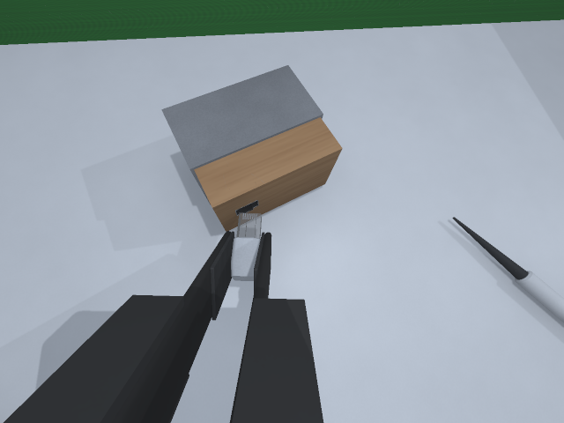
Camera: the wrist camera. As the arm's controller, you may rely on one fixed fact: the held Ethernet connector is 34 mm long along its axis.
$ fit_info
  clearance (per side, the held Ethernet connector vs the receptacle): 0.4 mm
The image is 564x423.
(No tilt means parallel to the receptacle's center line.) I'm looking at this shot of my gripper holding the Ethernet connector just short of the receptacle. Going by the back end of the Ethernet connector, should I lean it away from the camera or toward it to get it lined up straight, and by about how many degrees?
Away from the camera, 12°
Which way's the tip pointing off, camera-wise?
Away from the camera.
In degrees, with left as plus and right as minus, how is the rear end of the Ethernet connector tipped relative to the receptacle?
+29°
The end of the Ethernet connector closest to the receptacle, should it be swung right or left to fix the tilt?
It should be swung left.
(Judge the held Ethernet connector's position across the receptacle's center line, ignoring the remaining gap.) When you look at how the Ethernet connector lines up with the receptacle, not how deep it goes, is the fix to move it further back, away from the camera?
No
